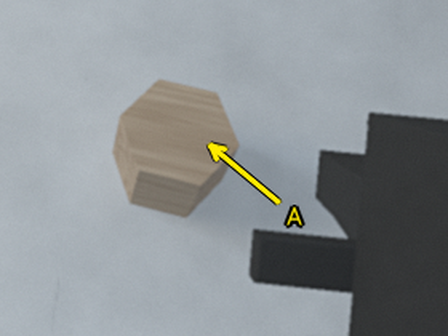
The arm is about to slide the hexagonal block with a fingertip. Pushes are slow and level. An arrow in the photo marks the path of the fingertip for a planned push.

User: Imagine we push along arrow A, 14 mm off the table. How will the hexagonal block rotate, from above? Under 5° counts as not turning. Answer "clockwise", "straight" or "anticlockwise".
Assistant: anticlockwise
